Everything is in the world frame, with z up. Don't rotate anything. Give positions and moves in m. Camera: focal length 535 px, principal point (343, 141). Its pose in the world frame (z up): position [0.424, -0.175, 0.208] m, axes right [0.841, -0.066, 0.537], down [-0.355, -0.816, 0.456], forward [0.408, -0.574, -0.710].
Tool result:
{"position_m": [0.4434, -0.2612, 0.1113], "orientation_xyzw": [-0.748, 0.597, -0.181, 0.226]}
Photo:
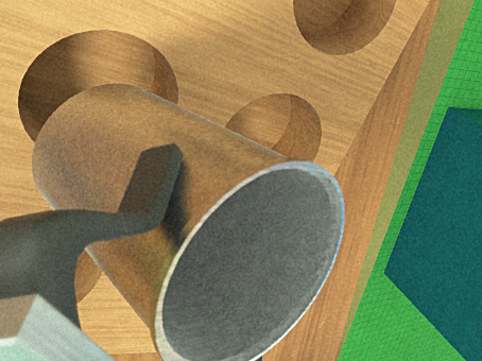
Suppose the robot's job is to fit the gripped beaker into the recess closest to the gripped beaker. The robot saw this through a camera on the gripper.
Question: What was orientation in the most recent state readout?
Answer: [-0.748, 0.597, -0.181, 0.226]
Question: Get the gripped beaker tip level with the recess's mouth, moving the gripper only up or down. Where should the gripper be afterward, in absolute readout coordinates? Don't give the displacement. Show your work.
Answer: Now at [0.4434, -0.2612, 0.1113]
Move by [0.0000, 0.0000, -0.0197]
x: 0.4434 + 0.0000 = 0.4434
y: -0.2612 + 0.0000 = -0.2612
z: 0.1113 - 0.0197 = 0.0916
Answer: [0.4434, -0.2612, 0.0916]
